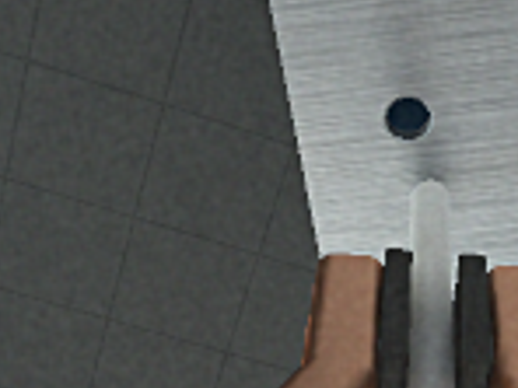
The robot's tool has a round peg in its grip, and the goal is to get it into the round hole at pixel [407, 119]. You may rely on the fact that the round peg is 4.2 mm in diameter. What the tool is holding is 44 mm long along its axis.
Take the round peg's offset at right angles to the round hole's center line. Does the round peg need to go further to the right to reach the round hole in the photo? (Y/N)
N

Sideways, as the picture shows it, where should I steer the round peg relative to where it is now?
Further left

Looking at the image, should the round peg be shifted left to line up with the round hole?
Yes

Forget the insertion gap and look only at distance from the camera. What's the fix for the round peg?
Move it toward the camera.
